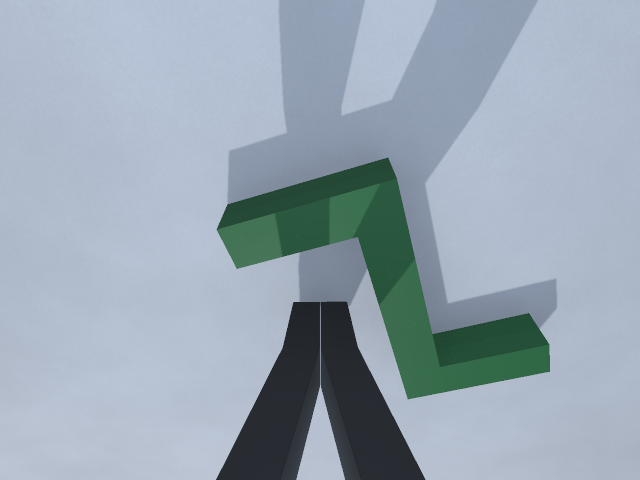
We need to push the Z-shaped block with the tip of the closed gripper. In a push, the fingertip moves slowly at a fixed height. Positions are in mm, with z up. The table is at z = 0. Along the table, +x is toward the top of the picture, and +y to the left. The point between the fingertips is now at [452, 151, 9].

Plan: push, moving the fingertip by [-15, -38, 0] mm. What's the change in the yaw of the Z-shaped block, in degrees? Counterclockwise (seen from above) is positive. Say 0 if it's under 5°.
17

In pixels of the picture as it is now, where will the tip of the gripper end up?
[424, 351]

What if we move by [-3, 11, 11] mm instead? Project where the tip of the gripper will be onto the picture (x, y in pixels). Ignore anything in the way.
[286, 352]

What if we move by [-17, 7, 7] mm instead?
[300, 371]
